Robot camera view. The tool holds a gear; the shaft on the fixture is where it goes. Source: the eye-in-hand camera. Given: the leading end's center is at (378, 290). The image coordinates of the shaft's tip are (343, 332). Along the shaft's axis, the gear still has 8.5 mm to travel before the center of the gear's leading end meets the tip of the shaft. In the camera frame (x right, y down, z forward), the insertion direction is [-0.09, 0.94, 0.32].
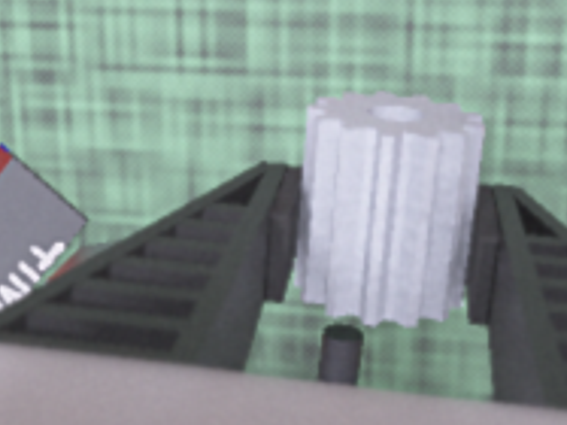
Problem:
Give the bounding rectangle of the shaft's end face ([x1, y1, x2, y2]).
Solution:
[322, 323, 364, 342]

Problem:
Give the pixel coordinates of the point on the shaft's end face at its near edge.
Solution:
(342, 341)

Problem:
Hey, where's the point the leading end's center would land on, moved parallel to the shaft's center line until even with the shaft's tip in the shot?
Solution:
(370, 350)

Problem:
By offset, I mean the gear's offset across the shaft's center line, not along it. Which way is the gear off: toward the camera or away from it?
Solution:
Toward the camera, 4 mm.

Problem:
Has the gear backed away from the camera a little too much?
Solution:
No

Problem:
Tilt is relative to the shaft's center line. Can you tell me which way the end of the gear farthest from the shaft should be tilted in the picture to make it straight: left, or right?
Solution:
Right
